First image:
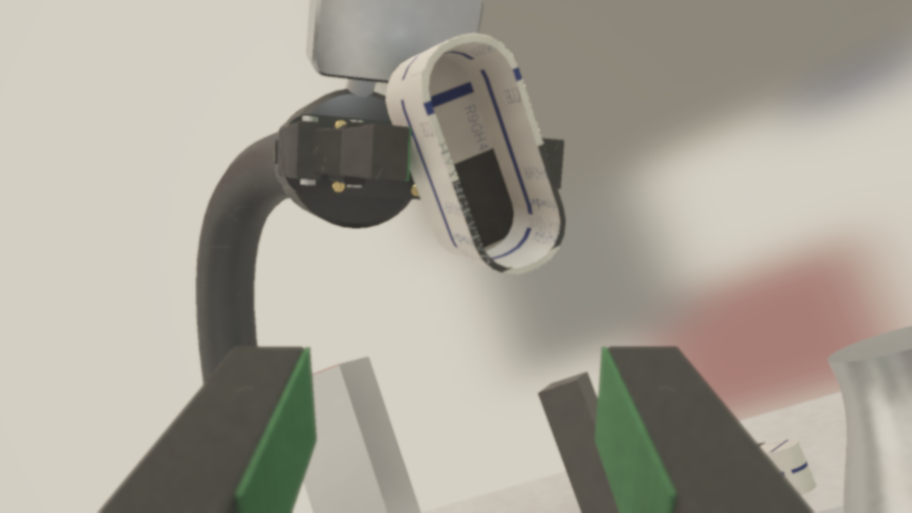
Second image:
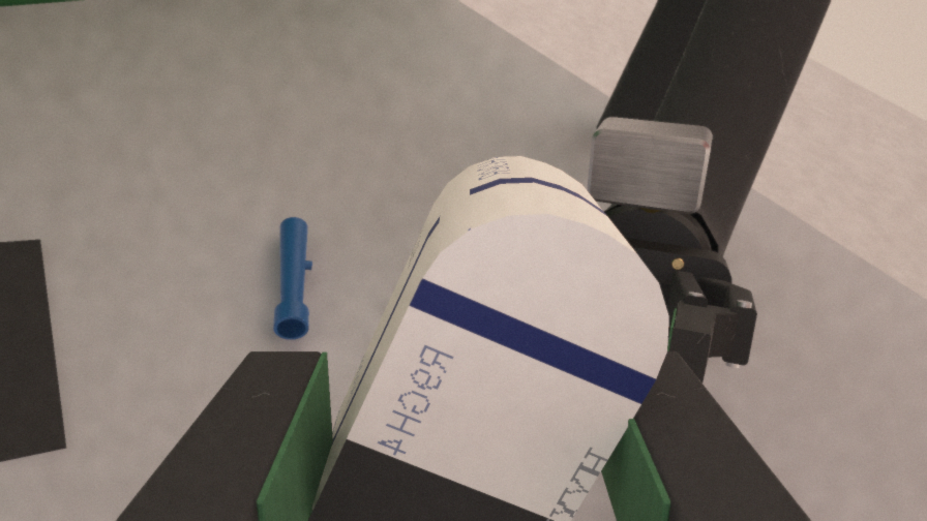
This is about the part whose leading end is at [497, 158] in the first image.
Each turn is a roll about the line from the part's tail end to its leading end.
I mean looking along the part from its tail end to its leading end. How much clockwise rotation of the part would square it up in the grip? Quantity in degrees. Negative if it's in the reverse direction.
-24.7
